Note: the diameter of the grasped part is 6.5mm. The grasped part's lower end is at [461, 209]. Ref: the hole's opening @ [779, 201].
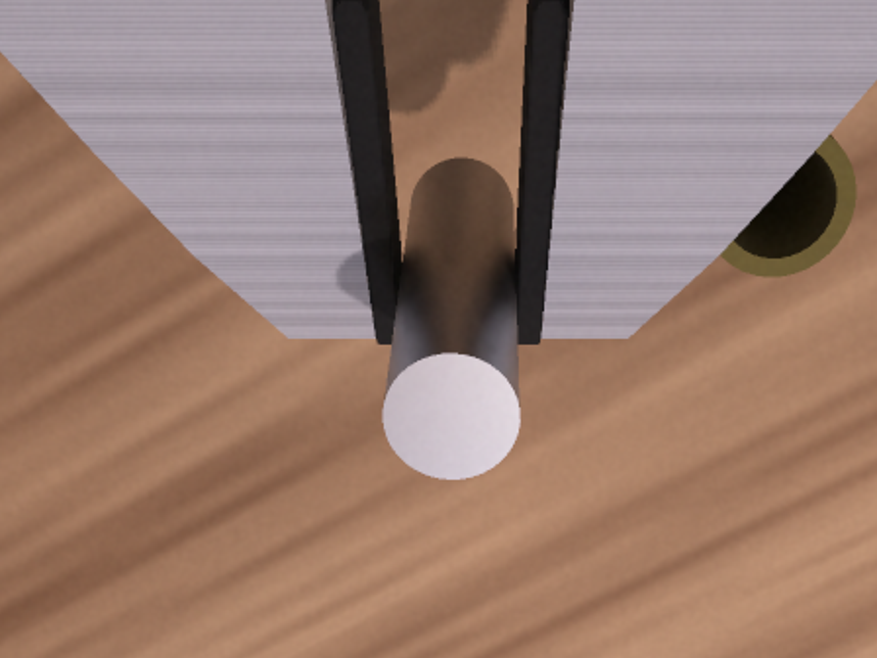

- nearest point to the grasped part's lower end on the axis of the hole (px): [779, 202]
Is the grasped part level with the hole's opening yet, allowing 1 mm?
yes
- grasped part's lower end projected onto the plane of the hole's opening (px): [462, 208]
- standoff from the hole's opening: 0 mm
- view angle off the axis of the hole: 18 degrees
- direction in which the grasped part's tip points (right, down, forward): [0.01, -0.58, 0.82]
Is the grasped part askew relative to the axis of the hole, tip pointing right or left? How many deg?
1 degree right
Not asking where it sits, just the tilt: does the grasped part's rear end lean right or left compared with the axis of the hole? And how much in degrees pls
1 degree left
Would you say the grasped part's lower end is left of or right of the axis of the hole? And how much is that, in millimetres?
19 mm left
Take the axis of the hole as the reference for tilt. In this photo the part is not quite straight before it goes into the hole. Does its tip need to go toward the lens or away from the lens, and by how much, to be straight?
Away from the lens, 3°
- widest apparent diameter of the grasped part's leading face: 104 px
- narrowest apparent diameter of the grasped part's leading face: 102 px
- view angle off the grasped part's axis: 18 degrees
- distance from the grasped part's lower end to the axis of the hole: 20 mm
